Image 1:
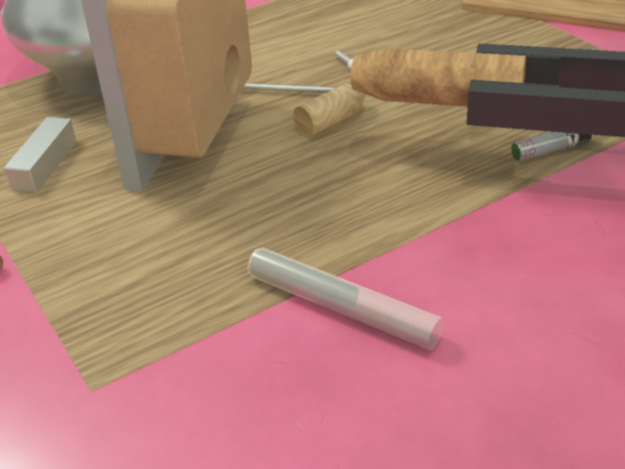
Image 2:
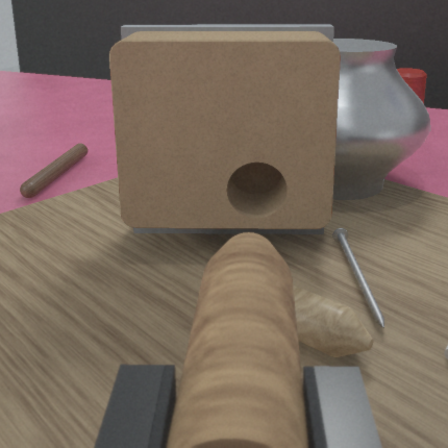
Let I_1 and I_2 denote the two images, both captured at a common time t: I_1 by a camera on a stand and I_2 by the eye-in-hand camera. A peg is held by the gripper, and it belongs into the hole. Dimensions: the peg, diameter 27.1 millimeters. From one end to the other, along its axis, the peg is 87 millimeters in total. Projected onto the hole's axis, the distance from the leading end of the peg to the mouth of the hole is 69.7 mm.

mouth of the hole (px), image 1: (232, 70)
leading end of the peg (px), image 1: (354, 72)
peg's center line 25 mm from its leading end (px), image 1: (401, 75)
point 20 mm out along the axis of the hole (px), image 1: (267, 72)
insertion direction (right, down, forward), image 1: [-0.97, -0.11, 0.22]
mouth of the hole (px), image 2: (256, 190)
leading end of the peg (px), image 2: (248, 257)
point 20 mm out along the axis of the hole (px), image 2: (257, 209)
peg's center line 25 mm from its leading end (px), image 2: (246, 300)
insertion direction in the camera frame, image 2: [0.02, -0.29, 0.96]
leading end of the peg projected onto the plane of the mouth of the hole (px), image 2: (247, 178)
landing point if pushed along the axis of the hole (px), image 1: (228, 64)
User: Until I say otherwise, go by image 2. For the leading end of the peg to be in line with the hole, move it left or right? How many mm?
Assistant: 3.9 mm right
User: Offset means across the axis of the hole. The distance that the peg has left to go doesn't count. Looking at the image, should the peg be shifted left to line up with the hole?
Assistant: No
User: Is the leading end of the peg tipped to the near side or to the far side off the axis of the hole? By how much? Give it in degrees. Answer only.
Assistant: 1.3° to the far side
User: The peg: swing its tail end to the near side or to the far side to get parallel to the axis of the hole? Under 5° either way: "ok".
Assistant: ok
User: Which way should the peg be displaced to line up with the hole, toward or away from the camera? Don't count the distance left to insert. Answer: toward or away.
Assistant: away
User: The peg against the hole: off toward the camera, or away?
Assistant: toward the camera
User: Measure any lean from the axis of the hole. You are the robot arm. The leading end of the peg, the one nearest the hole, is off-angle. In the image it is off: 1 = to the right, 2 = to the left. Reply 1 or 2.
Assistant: 1
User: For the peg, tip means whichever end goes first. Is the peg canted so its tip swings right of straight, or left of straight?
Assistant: Right
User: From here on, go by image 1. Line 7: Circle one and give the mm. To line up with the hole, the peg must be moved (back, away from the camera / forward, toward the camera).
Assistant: Back, away from the camera, 6.4 mm
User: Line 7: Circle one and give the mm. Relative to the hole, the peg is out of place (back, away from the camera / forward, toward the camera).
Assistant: Forward, toward the camera, 6.4 mm
